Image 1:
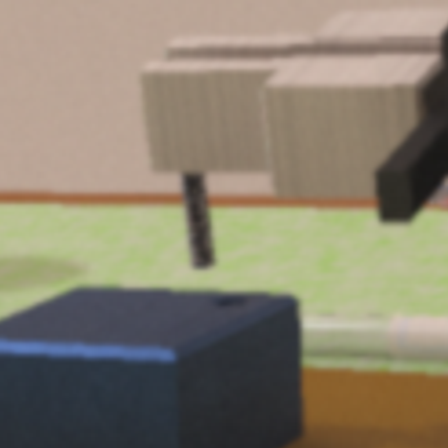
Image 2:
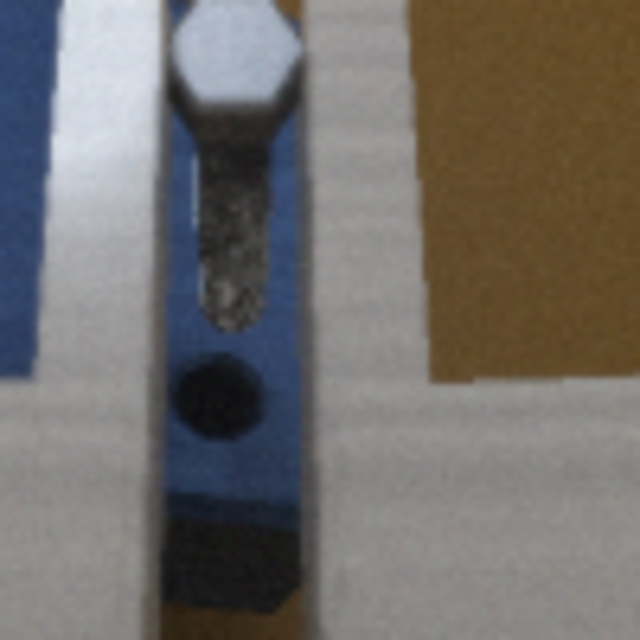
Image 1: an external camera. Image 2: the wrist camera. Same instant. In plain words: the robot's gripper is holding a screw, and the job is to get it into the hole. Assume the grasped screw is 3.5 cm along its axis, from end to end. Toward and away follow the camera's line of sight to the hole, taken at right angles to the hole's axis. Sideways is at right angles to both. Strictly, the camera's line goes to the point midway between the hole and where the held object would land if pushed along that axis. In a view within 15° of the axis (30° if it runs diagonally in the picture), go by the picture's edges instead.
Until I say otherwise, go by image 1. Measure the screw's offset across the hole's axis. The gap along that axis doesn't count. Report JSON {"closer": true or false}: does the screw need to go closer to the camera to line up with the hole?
{"closer": true}

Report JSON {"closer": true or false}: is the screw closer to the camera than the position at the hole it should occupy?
{"closer": false}

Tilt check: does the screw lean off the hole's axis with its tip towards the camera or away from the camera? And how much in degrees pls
10° away

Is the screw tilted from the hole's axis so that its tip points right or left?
right

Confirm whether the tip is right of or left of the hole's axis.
left
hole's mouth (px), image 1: (229, 301)
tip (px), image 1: (203, 265)
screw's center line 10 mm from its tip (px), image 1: (197, 214)
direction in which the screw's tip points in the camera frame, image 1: [0.17, 0.87, 0.46]
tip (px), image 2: (233, 304)
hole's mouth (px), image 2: (218, 396)
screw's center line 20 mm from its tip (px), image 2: (233, 174)
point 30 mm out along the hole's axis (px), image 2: (313, 224)
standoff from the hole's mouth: 6.7 mm
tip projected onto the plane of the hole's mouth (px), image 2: (215, 339)
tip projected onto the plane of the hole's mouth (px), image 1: (204, 300)
